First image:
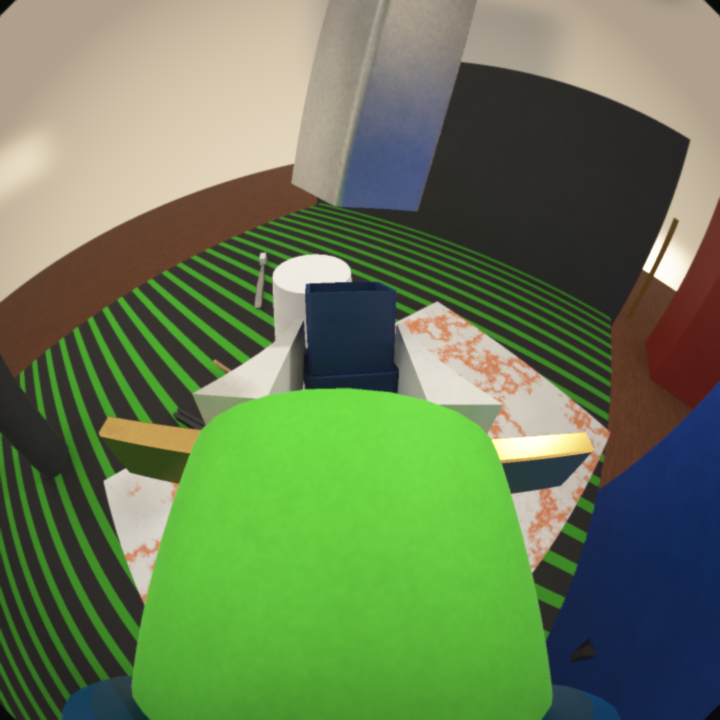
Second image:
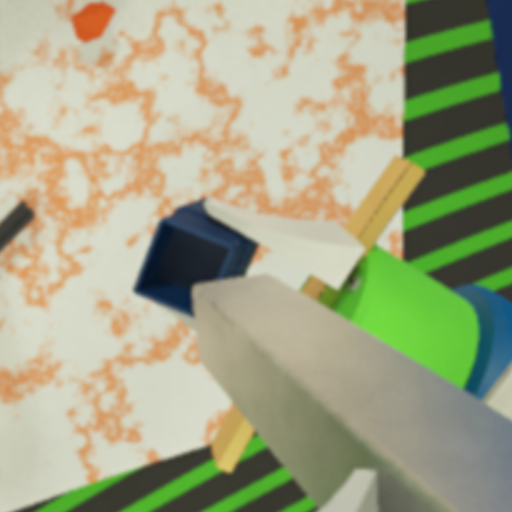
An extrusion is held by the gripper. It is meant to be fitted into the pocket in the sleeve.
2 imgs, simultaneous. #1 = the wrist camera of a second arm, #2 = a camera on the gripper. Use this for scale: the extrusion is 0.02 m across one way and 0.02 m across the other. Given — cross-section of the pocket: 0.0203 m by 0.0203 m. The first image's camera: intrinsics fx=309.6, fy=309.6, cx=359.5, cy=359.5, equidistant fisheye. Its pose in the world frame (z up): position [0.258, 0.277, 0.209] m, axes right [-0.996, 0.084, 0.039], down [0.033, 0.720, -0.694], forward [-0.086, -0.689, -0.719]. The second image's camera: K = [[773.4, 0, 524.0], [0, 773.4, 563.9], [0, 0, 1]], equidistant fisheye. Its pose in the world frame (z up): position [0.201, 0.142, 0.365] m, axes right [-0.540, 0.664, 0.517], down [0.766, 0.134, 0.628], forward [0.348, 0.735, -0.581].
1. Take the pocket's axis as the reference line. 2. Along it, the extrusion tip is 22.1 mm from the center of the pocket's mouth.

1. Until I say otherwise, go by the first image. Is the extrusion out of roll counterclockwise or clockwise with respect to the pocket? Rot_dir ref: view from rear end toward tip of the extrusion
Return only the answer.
counterclockwise
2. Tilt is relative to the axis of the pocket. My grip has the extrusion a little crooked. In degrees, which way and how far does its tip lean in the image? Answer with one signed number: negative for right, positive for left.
11°
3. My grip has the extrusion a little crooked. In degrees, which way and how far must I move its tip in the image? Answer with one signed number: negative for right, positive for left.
-11°
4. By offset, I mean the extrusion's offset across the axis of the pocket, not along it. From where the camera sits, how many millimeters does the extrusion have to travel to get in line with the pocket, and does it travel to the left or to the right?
1.6 mm, to the left
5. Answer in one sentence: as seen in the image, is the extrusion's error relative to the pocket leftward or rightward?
Its error is rightward.
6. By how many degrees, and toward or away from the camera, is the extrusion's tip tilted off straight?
21 degrees, away from the camera.
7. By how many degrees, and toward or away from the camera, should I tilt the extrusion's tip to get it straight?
21 degrees, toward the camera.
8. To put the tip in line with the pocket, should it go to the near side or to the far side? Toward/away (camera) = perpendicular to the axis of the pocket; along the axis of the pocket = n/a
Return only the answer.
far side
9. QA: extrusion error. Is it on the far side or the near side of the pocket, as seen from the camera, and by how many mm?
Near side, 20.5 mm
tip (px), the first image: (353, 194)
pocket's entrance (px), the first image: (346, 286)
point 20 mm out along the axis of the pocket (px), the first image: (346, 214)
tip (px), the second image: (234, 318)
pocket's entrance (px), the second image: (182, 269)
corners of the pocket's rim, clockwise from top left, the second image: (162, 221), (230, 248), (201, 316), (136, 290)
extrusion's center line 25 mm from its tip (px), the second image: (263, 342)
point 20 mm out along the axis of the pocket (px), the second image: (163, 282)
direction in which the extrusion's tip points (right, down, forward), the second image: [-0.56, -0.48, 0.68]
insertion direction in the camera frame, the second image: [-0.18, -0.51, 0.84]
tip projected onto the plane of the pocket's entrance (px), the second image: (248, 300)
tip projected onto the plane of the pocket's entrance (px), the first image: (353, 298)
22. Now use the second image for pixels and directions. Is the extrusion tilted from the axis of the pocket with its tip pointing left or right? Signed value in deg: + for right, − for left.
-24
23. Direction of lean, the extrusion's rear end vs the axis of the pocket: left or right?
right
